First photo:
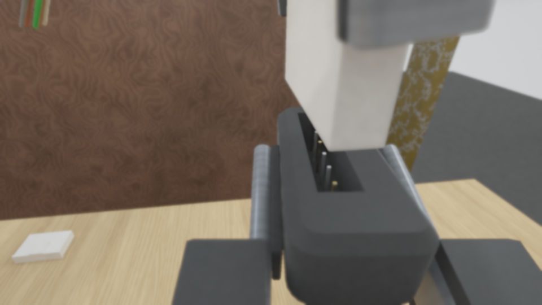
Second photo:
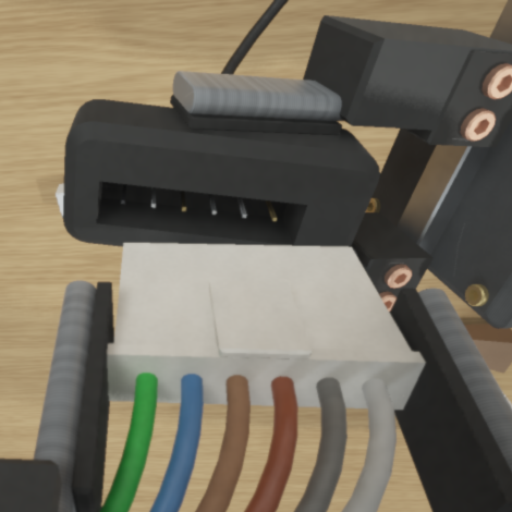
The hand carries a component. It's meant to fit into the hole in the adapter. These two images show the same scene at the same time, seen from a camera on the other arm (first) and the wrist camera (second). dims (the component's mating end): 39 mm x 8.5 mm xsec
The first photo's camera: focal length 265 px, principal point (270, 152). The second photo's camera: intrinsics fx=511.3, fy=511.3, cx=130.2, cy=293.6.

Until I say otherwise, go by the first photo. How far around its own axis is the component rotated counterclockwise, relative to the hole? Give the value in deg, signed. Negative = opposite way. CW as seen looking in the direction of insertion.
6
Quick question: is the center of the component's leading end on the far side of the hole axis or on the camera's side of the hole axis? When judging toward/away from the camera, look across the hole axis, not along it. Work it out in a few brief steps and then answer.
The first photo: leading end at (320, 104), hole at (322, 142)
The second photo: leading end at (233, 264), hole at (199, 214)
Let g be the gap along the axis, d the offset away from the first photo's camera, and s the offset to the right in the first photo
s ≈ -1.4 mm
In the first photo it looks 7.9 mm out along the axis: 0.88 g + 0.47 d + 0.01 s = 7.9
In the second photo it looks 4.6 mm across the axis (right is positive): -0.86 d + 0.5 s = 4.6
Solving: g = 12.3 mm, d = -6.2 mm
Answer: Camera's side
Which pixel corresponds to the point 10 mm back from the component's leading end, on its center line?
(325, 54)
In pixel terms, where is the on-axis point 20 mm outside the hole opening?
(331, 60)
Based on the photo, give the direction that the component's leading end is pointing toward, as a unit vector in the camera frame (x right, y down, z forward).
[0.00, 0.86, 0.51]
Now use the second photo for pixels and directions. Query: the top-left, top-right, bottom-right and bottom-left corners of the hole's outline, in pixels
(99, 181), (307, 204), (293, 245), (96, 223)
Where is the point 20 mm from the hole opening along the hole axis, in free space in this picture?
(208, 273)
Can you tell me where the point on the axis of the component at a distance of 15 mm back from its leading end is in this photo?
(245, 318)
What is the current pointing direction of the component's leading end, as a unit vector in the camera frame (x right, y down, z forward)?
[0.04, -0.60, 0.80]
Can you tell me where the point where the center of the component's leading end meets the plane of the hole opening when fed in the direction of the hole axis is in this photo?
(226, 230)
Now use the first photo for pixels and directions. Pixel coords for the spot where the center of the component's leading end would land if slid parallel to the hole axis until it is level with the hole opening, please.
(315, 153)
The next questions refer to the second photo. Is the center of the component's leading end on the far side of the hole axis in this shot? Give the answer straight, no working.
Yes
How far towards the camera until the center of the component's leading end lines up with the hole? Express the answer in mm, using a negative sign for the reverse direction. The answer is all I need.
4.6
